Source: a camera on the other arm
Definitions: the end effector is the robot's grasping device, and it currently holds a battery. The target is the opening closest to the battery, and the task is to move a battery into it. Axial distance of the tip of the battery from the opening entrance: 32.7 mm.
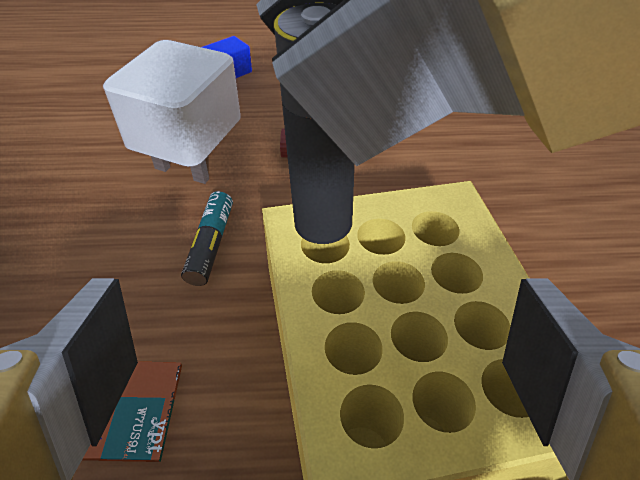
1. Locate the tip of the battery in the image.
(323, 223)

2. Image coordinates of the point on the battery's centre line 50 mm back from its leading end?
(316, 19)

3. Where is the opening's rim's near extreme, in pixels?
(337, 314)

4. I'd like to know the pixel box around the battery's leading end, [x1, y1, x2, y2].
[294, 202, 352, 245]

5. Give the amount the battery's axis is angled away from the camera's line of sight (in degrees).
42°

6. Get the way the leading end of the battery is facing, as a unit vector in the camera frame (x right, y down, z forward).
[0.03, 0.65, 0.76]

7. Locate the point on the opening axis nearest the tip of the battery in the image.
(343, 216)

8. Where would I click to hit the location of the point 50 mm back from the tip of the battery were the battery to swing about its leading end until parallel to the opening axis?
(328, 18)

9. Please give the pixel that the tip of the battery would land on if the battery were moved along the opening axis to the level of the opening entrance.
(321, 297)

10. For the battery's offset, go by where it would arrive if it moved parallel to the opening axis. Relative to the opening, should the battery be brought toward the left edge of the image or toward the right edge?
It should be brought toward the right edge.

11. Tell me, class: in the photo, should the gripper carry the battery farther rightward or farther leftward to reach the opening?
It should carry it farther rightward.

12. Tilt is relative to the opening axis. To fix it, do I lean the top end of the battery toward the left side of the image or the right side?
Right side

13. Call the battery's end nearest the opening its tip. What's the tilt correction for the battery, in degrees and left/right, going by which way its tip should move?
2° left

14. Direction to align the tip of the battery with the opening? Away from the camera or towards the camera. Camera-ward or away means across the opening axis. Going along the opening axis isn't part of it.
away

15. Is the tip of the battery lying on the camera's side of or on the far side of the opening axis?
camera's side
